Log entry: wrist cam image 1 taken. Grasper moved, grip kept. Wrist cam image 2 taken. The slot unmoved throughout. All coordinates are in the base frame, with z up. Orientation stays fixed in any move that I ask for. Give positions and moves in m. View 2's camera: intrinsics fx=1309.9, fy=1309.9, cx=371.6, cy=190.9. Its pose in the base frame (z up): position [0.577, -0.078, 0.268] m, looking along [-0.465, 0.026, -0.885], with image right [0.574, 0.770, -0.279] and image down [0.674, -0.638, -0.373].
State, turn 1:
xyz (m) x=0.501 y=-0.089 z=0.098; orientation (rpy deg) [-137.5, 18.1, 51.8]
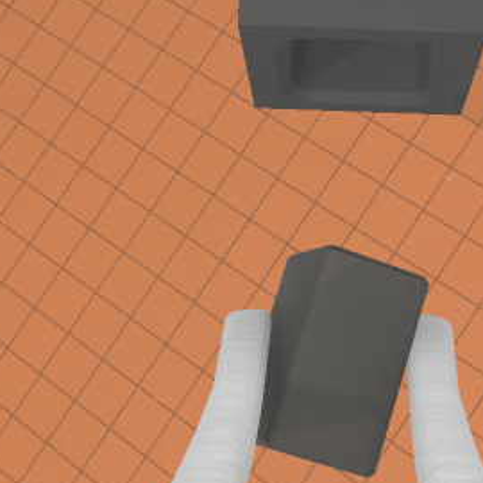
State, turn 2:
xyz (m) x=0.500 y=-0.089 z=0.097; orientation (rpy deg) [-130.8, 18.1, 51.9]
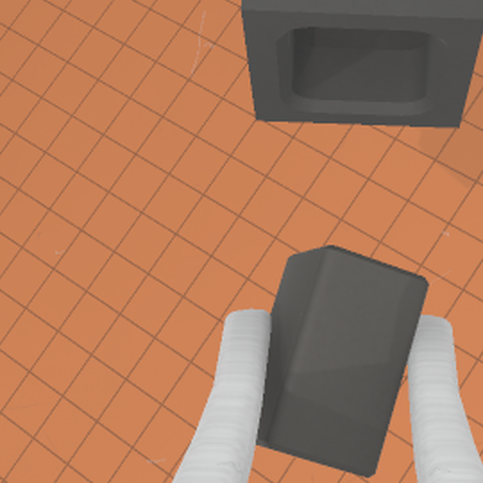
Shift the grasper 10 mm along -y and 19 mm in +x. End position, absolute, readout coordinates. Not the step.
x=0.519 y=-0.099 z=0.097
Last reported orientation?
[-130.8, 18.1, 51.9]
